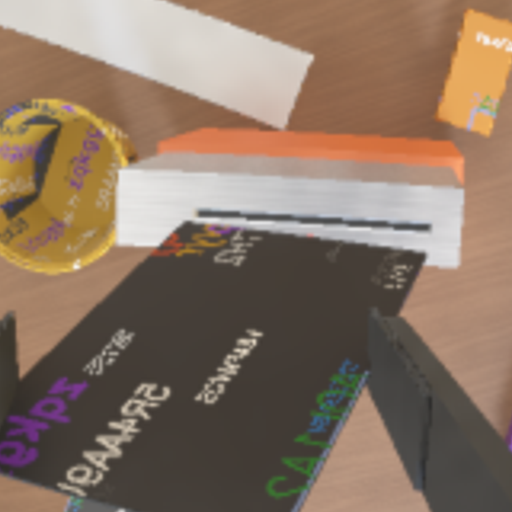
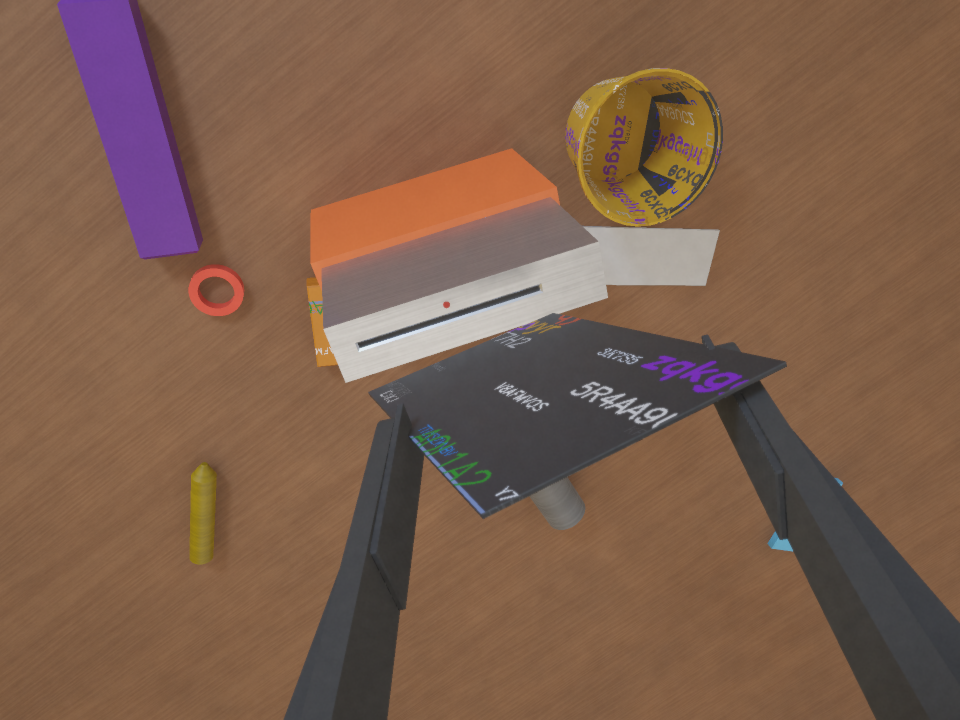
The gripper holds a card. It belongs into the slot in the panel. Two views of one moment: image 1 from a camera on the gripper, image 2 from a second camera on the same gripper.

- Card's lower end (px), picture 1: (301, 236)
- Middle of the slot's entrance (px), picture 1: (311, 220)
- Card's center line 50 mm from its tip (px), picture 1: (202, 364)
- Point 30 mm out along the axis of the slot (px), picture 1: (296, 244)
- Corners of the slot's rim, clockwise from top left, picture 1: (198, 210), (427, 224), (427, 232), (198, 217)
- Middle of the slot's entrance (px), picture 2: (450, 317)
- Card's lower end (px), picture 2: (464, 352)
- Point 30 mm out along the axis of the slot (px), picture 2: (470, 367)
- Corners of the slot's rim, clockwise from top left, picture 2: (359, 343), (538, 286), (539, 291), (361, 348)
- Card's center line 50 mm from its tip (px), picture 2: (543, 388)
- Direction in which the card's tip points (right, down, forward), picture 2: [-0.34, -0.15, 0.93]
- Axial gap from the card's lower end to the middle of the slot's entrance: 21.5 mm
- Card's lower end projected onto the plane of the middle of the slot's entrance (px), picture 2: (450, 317)
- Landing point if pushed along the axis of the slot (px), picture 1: (311, 220)
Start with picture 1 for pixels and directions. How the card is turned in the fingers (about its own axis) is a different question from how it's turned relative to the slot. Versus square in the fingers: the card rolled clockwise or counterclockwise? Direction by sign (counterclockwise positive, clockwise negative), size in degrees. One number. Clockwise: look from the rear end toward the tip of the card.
+4
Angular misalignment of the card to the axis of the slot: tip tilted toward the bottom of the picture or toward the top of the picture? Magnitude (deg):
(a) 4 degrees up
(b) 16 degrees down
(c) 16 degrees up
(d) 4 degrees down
c
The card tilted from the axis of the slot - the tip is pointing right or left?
Right
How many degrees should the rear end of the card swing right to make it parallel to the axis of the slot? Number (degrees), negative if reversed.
+12
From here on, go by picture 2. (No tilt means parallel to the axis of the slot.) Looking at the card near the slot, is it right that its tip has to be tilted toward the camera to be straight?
Yes
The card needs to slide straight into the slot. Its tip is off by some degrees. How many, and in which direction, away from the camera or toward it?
15 degrees, away from the camera.
